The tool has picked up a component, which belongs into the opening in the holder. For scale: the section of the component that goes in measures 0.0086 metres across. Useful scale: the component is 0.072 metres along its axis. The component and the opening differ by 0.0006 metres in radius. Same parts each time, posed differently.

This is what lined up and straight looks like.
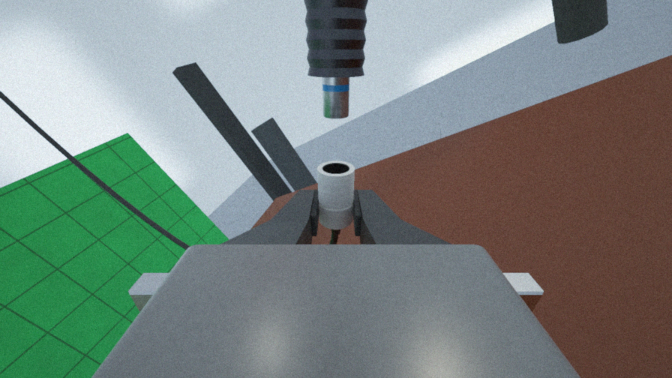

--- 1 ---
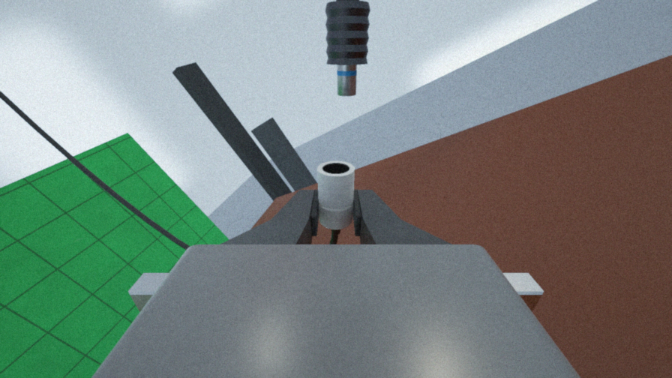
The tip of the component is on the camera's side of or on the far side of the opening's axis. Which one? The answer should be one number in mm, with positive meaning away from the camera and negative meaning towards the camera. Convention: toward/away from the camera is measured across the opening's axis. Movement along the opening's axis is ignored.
34.7
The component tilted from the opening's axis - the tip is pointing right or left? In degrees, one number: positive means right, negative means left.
0.4
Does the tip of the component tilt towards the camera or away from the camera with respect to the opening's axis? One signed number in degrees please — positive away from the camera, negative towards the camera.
0.7
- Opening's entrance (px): (336, 168)

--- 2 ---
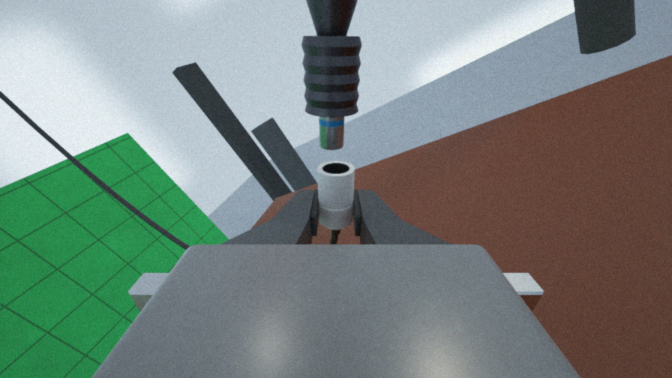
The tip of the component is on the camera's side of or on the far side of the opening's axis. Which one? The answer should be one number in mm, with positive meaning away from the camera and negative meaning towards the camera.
0.4
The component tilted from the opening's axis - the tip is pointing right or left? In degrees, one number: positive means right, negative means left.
-0.5
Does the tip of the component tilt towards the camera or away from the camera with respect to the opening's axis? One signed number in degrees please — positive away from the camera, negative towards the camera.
2.9
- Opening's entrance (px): (336, 168)

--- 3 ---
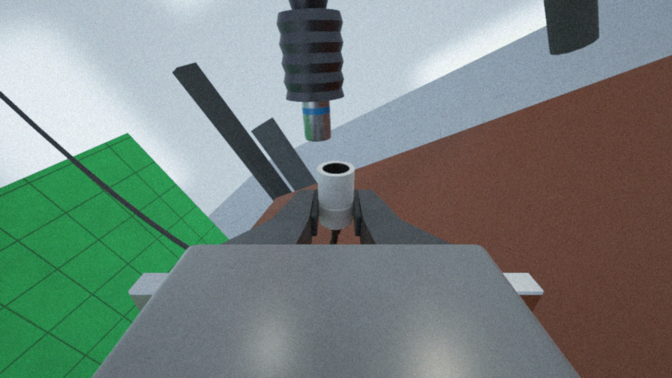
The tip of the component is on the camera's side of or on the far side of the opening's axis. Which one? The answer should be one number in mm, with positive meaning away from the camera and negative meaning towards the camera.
-5.9
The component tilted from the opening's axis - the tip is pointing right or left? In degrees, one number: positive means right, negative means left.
2.0
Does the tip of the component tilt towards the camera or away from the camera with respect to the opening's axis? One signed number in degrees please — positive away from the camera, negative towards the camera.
-0.6
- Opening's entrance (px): (336, 168)
